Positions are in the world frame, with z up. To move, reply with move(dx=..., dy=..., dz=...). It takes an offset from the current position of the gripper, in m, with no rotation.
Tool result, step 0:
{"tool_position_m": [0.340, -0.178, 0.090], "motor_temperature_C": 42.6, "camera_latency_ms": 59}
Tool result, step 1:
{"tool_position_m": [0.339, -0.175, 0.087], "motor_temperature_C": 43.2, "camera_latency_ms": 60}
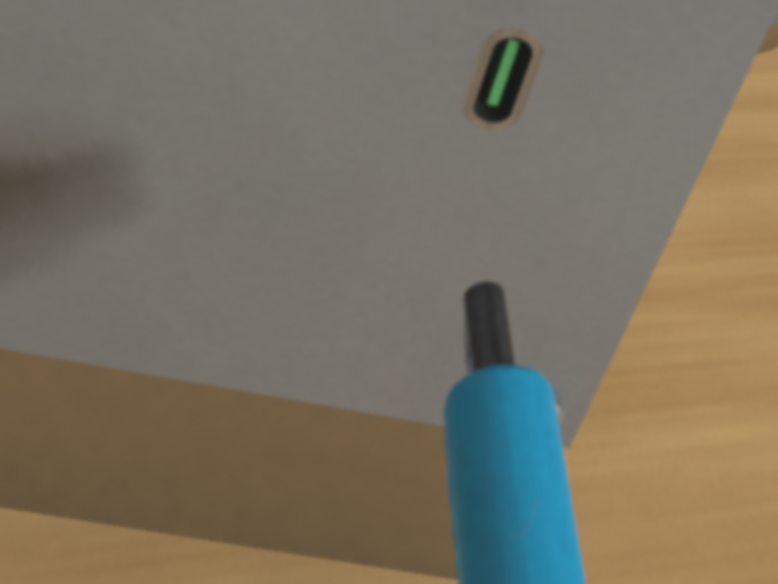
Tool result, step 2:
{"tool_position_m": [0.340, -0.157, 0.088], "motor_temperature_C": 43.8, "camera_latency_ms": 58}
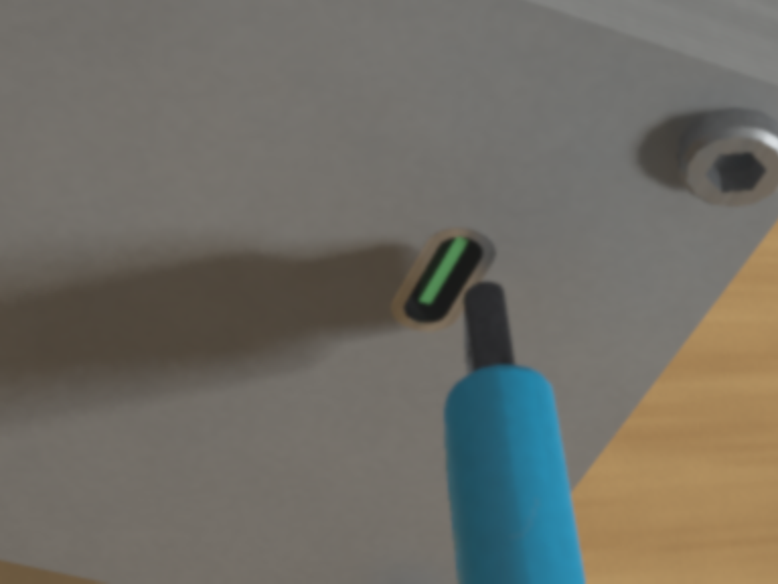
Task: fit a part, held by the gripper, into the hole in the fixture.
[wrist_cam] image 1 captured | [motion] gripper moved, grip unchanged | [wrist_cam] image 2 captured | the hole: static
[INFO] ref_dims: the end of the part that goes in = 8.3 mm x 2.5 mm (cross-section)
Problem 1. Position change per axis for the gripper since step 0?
[0.000, 0.021, -0.002]
